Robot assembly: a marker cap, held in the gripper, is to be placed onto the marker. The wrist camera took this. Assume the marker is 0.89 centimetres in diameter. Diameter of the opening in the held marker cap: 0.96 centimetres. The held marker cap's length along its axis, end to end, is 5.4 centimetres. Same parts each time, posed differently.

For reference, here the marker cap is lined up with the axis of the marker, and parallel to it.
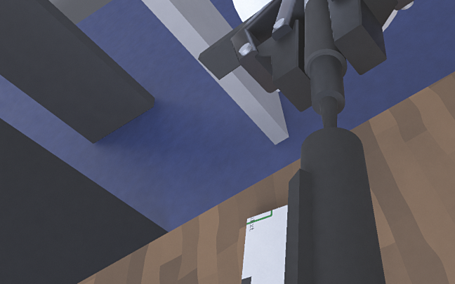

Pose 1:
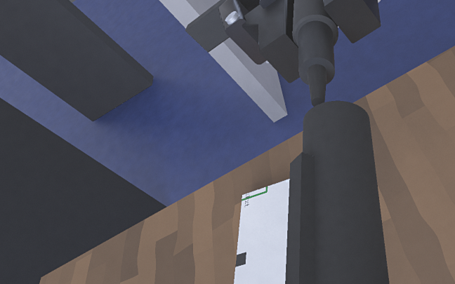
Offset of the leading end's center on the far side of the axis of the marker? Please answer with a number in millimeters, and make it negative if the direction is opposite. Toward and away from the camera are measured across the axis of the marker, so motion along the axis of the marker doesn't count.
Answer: 1.4
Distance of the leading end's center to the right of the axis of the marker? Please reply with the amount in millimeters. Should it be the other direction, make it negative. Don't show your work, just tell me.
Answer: 3.3
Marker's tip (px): (318, 102)

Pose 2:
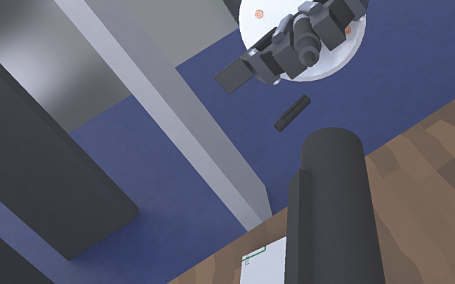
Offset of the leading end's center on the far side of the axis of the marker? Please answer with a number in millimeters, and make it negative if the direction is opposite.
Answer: -0.4
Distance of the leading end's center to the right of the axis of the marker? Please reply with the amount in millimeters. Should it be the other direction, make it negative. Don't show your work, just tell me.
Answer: 1.9
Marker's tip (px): (310, 63)
